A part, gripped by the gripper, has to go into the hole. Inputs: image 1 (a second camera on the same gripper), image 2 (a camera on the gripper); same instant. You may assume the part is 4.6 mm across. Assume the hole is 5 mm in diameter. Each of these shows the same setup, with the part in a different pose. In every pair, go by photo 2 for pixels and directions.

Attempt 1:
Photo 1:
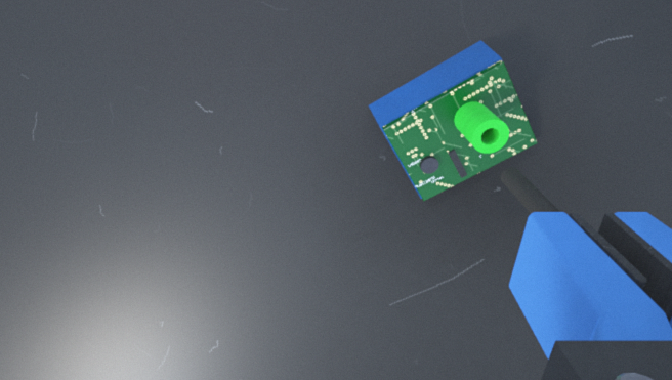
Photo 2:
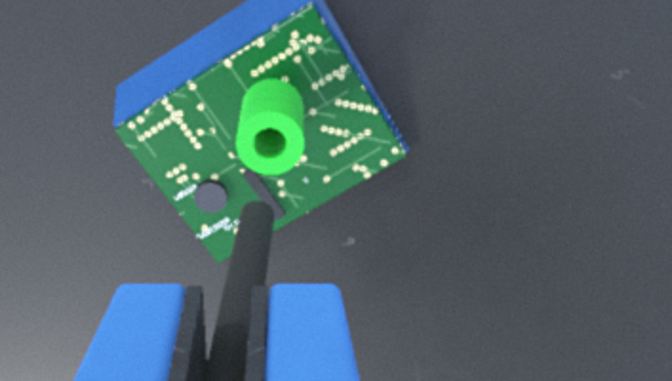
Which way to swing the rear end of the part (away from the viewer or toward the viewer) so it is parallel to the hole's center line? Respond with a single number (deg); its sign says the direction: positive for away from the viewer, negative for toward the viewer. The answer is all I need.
2
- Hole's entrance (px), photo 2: [270, 143]
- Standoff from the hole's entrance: 1.7 cm

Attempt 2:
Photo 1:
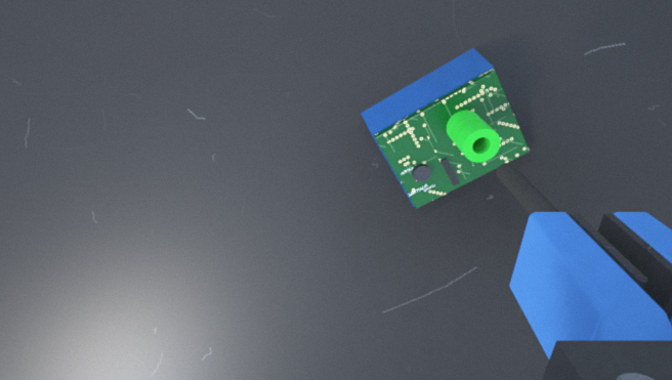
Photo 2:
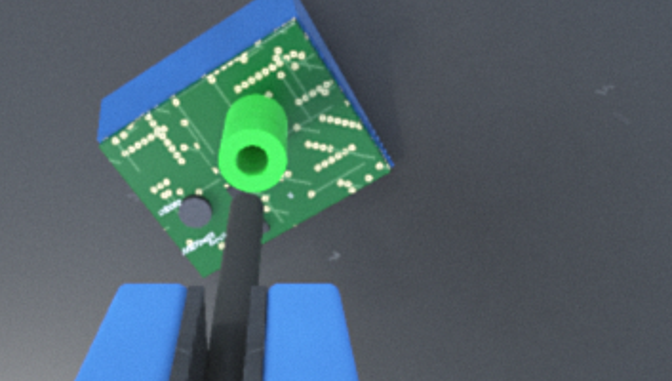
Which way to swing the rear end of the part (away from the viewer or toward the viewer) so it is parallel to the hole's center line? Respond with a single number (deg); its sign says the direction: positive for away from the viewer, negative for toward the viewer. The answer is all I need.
0
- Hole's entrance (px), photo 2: [252, 160]
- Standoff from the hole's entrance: 1.5 cm

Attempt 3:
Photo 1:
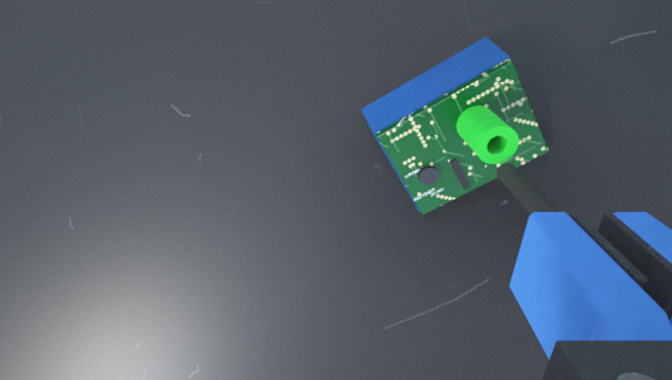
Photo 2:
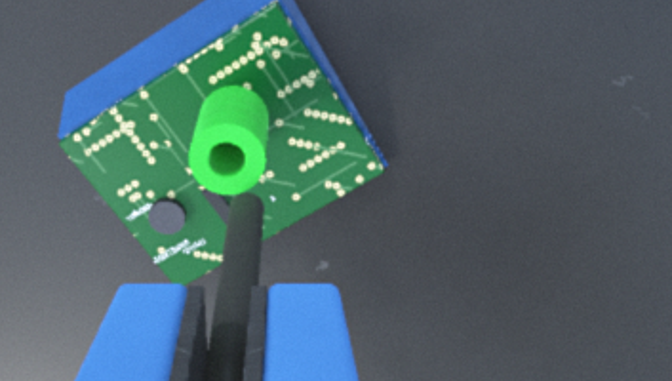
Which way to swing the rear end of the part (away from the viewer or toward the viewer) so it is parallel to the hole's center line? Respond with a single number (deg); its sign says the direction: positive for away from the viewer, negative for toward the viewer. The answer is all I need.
0
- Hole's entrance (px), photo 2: [227, 160]
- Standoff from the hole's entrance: 0.1 cm

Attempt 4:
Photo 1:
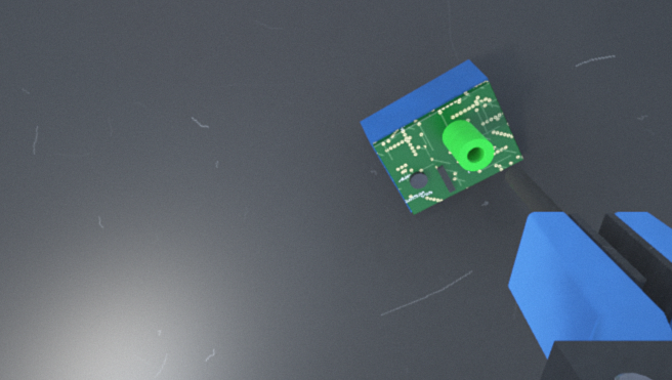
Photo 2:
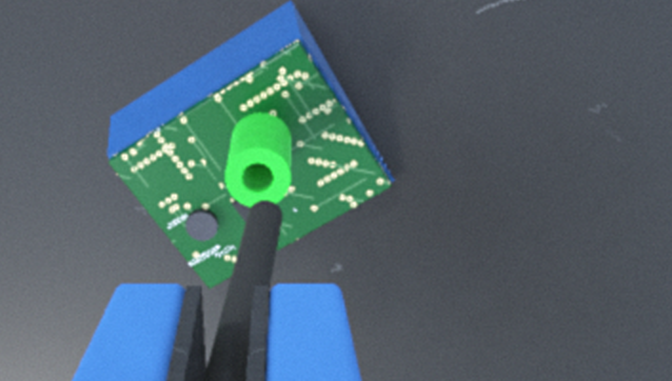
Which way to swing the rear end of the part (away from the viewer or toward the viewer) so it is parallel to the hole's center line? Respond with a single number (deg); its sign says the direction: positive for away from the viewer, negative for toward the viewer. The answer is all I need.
2
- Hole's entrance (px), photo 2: [257, 178]
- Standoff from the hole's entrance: 1.9 cm

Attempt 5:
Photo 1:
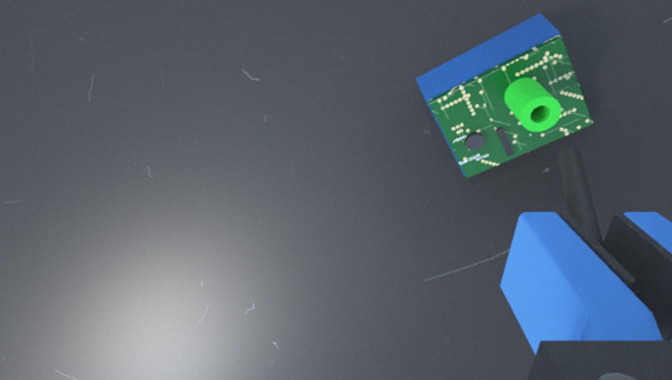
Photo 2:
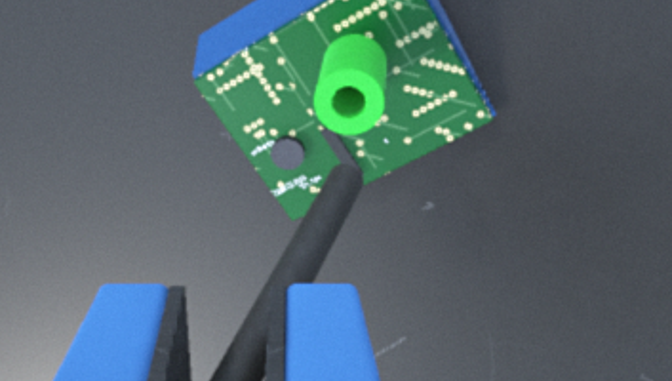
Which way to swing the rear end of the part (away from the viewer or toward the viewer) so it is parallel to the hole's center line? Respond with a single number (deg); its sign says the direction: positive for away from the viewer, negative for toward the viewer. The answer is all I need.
-8
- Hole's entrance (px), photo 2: [348, 102]
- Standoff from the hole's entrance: 1.8 cm

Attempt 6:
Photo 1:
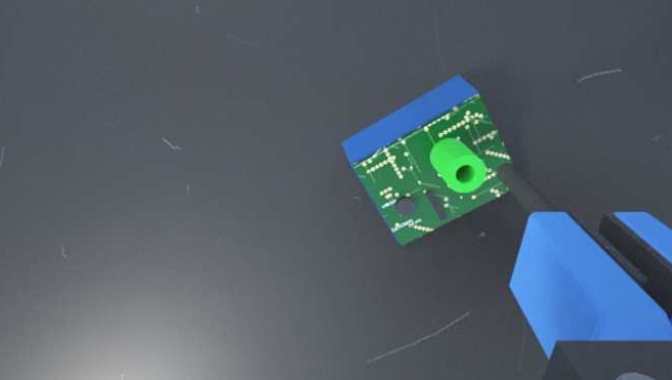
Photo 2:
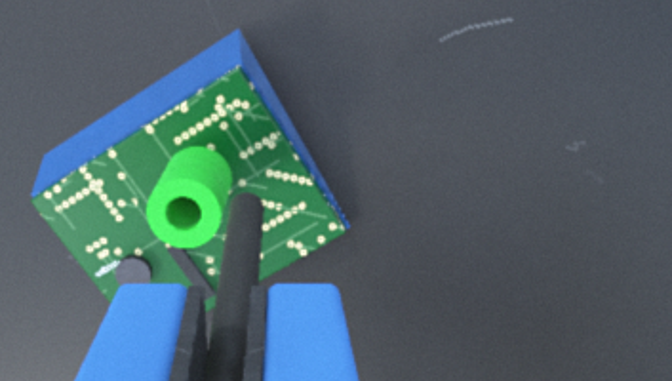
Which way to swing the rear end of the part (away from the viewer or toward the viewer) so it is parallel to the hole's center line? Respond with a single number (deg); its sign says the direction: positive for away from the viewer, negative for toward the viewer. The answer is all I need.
-5
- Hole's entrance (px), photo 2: [183, 213]
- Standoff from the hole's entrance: 0.1 cm
